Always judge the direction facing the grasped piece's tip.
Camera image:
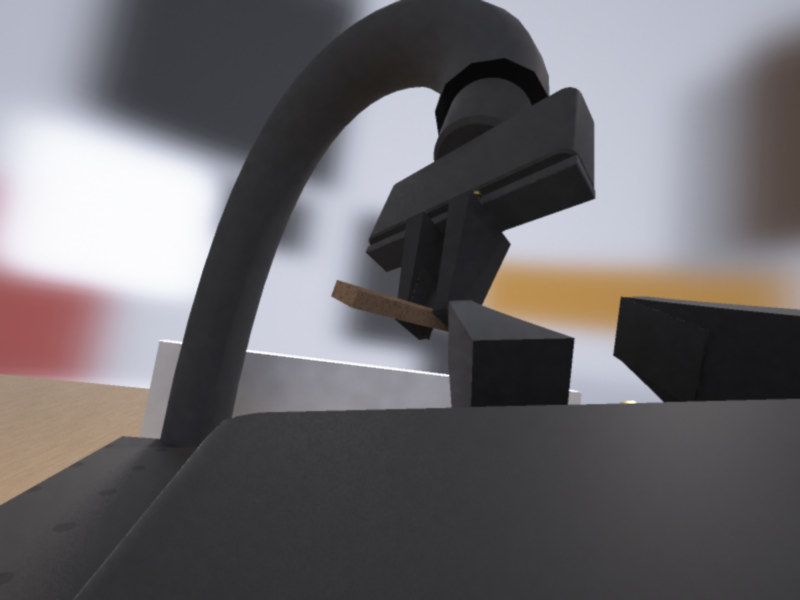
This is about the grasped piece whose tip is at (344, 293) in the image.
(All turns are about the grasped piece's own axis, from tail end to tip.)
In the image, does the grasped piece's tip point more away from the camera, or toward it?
toward

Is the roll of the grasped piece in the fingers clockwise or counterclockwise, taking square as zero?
clockwise
